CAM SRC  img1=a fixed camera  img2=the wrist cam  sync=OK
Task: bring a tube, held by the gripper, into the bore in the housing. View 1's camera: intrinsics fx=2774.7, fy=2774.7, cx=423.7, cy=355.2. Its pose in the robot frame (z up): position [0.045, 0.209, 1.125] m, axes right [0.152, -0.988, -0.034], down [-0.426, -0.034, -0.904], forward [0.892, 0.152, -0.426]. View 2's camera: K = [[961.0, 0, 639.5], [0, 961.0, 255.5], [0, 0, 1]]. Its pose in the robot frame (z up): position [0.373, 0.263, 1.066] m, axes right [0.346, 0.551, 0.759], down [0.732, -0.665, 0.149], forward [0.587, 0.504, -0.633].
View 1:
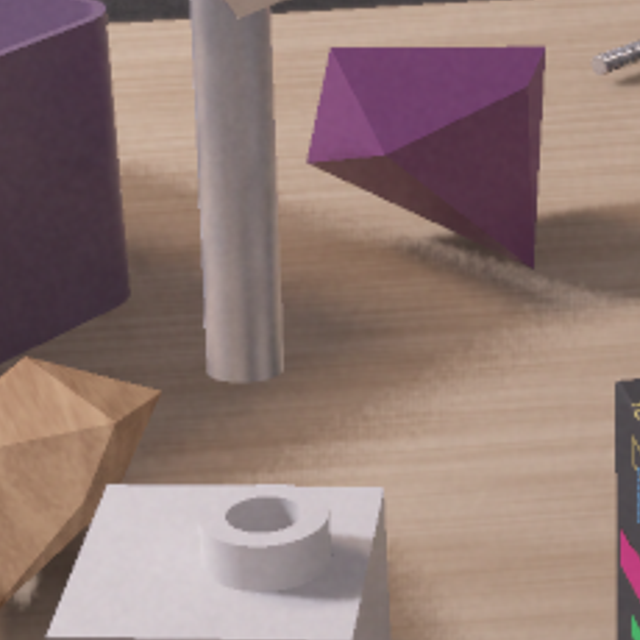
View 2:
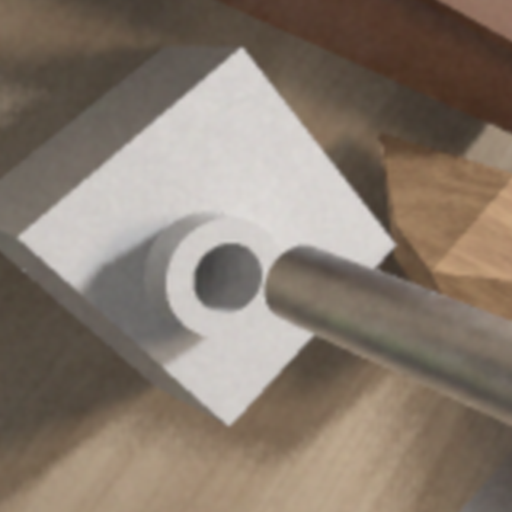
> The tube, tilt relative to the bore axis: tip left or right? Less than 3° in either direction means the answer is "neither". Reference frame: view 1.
neither

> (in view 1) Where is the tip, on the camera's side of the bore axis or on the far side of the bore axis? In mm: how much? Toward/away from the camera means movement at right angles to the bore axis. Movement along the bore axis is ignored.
Camera's side, 5.5 mm

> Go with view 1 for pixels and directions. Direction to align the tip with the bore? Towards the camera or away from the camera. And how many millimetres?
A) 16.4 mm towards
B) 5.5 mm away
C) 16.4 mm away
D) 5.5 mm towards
B

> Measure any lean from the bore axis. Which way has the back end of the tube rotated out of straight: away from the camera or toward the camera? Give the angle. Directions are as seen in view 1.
Away from the camera, 7.6°

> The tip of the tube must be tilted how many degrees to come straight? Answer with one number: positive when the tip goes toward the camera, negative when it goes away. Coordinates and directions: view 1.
-7.6°

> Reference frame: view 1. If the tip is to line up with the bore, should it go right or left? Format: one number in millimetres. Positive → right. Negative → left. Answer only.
1.4

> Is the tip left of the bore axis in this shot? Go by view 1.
Yes
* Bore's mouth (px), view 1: [263, 514]
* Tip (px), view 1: [245, 370]
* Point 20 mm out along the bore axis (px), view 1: [256, 409]
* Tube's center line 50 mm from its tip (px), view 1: [233, 71]
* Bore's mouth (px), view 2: [228, 278]
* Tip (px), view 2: [299, 283]
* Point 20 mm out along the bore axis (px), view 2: [286, 297]
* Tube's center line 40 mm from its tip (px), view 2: [477, 358]
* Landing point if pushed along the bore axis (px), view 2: [209, 255]
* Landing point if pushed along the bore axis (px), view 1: [256, 530]

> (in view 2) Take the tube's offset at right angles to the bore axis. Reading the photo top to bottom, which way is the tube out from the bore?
Toward the top

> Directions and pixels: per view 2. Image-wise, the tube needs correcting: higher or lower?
Lower
